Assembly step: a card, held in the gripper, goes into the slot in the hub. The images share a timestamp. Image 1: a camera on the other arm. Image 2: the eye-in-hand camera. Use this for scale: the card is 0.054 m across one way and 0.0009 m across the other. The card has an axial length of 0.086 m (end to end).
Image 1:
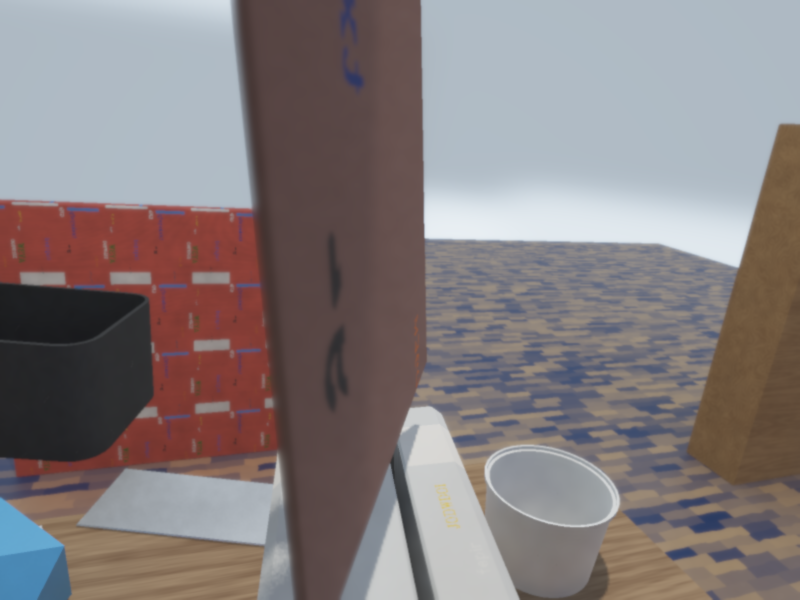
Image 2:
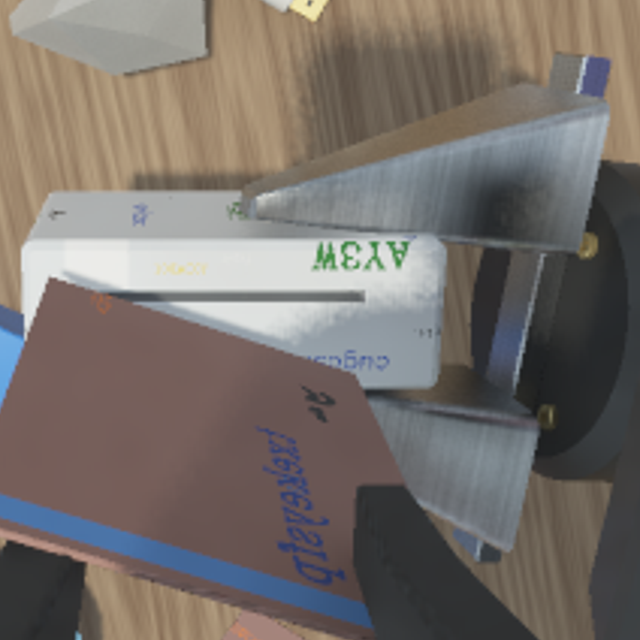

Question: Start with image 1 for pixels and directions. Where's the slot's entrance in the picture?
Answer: (412, 533)
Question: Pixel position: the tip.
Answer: (389, 455)
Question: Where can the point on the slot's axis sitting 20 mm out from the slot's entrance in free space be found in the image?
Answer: (408, 379)
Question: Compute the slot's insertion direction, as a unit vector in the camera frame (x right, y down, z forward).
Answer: [0.03, 0.96, 0.29]
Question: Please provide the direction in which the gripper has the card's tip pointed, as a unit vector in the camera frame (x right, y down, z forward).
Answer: [0.03, 0.96, 0.29]
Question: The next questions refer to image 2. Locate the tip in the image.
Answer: (203, 327)
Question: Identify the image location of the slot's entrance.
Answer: (206, 297)
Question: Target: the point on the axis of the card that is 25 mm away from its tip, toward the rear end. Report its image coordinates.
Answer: (208, 379)
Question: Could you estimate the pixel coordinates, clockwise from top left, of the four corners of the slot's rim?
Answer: (53, 292), (360, 292), (360, 301), (53, 301)
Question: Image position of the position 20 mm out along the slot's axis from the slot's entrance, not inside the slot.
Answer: (211, 332)
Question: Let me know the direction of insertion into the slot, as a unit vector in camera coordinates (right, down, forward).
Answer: [0.00, -0.27, 0.96]
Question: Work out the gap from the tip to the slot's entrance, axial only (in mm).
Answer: 10 mm
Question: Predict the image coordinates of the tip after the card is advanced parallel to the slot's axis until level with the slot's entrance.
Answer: (201, 309)
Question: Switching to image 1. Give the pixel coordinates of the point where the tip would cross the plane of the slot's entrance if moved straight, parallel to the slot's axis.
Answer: (392, 530)
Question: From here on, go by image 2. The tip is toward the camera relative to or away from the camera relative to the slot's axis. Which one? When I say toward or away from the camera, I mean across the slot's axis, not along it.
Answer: Away
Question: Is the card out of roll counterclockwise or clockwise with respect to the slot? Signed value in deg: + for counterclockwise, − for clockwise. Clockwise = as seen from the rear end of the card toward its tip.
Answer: -18
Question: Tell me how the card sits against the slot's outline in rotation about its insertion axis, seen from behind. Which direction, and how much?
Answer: Clockwise, 18 degrees
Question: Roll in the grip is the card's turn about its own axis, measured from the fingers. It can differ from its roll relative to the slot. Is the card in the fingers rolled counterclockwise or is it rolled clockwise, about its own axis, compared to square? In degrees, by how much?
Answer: Clockwise, 18°
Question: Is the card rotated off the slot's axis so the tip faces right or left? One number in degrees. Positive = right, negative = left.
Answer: 0
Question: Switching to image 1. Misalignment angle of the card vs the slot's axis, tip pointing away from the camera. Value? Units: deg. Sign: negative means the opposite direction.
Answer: 0
